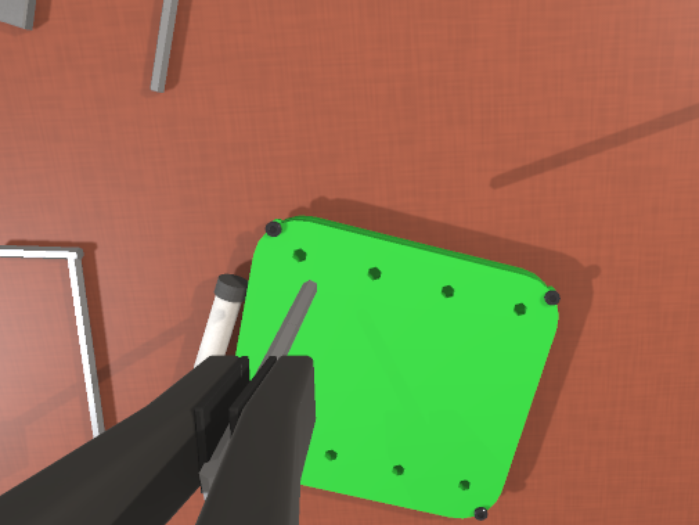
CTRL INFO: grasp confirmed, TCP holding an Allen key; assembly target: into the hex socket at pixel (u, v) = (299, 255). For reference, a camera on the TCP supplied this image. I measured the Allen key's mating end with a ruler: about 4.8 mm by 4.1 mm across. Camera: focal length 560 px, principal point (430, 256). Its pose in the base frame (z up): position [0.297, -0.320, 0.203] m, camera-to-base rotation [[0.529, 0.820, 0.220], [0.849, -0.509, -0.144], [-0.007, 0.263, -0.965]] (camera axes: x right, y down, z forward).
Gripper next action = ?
Swing the Allen key's back end 7° up in the image, pivoting on its leading end. Turn it 14° clockwise, as seen from its back end. Shift the Allen key 10 mm left and 2 mm up in the image. Then slide it straight in.
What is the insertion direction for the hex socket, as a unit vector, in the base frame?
[0.00, 0.00, -1.00]
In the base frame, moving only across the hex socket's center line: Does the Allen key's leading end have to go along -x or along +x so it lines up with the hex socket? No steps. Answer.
-x
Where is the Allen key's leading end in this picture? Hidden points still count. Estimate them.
(310, 286)
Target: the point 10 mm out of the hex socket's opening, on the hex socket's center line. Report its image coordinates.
(292, 263)
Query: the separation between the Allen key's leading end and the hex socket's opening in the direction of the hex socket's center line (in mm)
30
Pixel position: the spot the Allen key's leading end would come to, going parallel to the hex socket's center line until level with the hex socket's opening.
(328, 260)
